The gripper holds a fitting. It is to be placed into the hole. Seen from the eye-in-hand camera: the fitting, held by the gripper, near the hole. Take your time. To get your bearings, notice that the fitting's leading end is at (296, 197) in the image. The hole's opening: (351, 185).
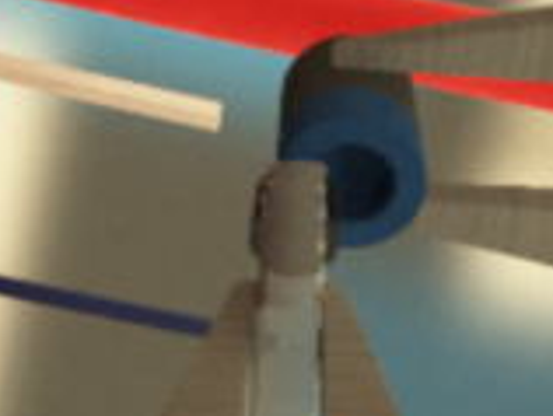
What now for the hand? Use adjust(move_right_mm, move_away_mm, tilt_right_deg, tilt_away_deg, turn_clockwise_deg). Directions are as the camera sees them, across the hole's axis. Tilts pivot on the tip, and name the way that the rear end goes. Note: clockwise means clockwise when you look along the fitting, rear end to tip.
adjust(9.1, -2.2, 1, -2, 0)
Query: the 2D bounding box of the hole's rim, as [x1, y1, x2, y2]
[307, 146, 394, 222]
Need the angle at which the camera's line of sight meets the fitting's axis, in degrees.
32
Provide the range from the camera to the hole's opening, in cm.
19.1 cm
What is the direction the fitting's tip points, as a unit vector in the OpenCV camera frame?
[0.03, -0.57, 0.82]
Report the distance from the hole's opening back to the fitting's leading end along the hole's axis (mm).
0
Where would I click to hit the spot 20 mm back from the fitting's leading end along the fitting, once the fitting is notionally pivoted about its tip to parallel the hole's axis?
(294, 262)
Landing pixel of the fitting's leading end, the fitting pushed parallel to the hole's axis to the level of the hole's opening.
(296, 196)
